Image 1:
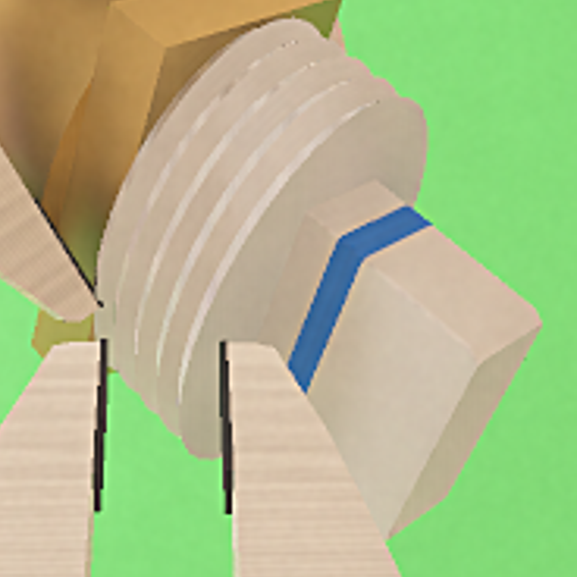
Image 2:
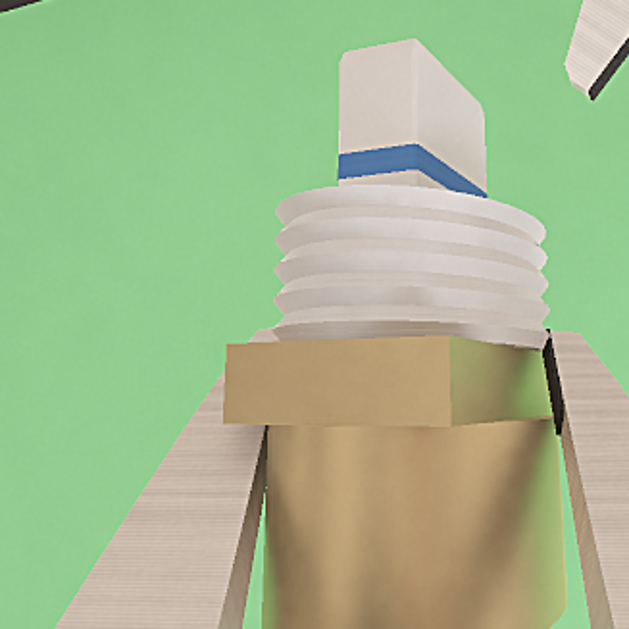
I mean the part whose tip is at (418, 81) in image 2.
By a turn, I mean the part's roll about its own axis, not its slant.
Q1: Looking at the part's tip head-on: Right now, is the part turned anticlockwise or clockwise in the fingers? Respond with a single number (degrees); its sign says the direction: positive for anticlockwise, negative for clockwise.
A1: -23
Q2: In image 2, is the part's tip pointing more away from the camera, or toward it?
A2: away
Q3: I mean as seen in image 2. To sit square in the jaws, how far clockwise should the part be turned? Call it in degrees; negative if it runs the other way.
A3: 23
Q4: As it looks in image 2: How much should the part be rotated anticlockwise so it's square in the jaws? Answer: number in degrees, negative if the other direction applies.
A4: -23
